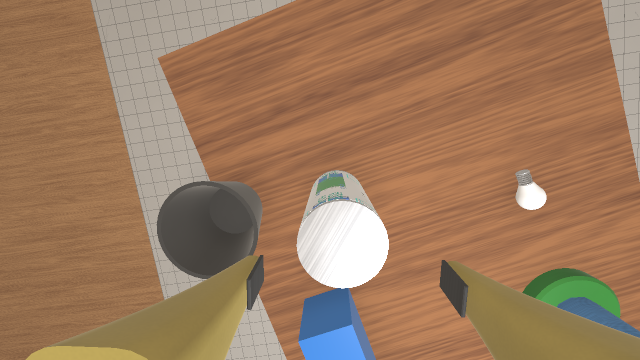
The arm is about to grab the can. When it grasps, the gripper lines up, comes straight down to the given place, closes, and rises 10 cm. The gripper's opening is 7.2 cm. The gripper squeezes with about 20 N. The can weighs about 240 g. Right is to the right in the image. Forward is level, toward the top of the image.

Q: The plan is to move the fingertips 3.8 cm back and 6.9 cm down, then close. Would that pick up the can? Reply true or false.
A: false

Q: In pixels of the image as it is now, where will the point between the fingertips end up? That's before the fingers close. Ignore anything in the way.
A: [343, 276]

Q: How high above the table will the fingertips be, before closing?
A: 11.4 cm
